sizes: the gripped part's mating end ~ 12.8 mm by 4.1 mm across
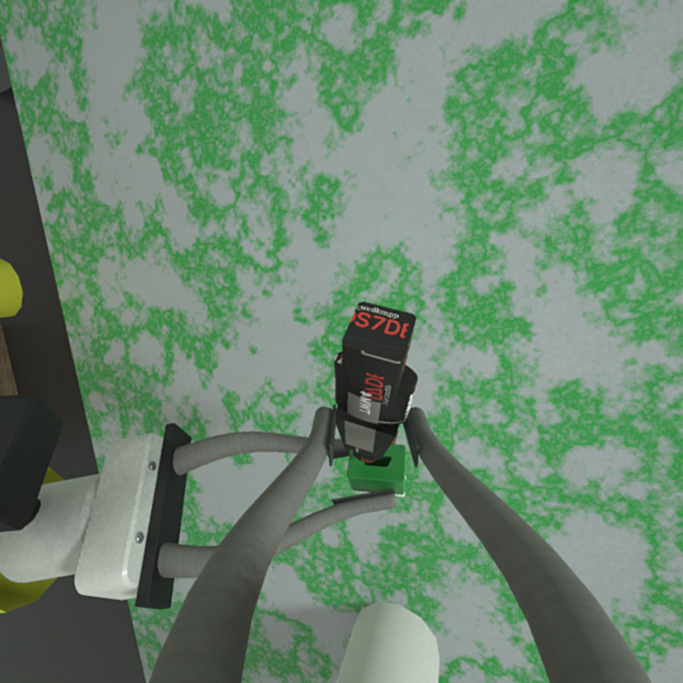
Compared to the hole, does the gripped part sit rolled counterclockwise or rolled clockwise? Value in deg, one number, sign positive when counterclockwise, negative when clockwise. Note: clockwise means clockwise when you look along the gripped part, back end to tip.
-12
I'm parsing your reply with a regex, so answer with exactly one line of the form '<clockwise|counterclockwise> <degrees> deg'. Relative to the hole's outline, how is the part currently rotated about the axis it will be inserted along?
clockwise 12 deg
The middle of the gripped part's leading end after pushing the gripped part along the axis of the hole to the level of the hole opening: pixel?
(364, 464)
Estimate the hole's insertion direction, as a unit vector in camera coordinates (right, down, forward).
[0.13, 0.59, 0.79]
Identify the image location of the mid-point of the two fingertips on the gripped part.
(369, 413)
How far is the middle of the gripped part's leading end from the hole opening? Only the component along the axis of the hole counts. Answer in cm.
0.54 cm
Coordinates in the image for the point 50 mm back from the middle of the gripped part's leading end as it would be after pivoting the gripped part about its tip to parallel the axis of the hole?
(351, 411)
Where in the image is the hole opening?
(376, 460)
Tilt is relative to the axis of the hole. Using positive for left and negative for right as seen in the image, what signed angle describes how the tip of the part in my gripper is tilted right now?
8°
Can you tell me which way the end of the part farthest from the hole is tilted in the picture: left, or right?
Right
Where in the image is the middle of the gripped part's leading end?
(363, 460)
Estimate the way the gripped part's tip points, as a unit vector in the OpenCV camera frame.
[0.00, 0.62, 0.79]
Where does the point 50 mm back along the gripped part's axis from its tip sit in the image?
(370, 407)
